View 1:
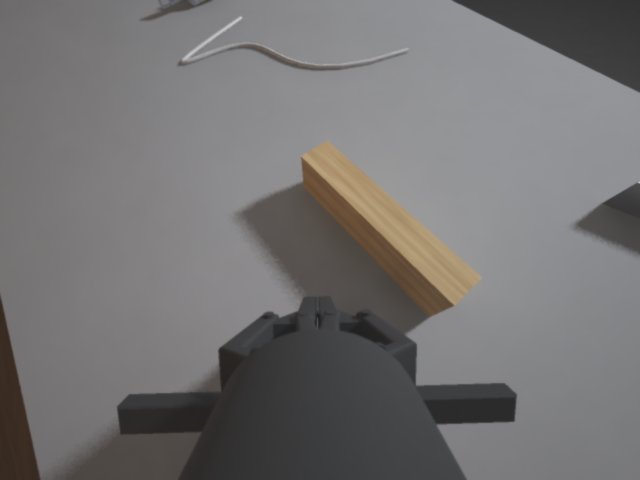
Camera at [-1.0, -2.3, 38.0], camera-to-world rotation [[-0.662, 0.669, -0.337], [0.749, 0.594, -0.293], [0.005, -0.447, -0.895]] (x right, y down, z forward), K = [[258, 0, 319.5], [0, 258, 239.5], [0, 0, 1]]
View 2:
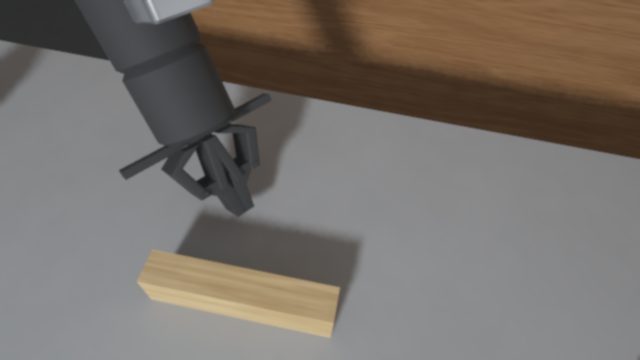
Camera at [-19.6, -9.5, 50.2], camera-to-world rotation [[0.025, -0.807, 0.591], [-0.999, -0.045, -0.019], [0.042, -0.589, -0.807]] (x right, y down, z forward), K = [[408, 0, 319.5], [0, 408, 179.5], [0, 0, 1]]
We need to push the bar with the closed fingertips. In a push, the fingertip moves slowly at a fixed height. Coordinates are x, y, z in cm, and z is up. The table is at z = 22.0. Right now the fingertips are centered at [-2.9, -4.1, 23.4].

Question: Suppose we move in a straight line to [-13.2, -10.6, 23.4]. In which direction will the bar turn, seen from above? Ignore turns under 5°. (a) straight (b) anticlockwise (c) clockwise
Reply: c

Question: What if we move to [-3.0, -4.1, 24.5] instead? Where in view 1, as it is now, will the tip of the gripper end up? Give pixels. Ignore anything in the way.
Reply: [318, 312]

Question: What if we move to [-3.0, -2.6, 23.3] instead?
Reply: [338, 334]
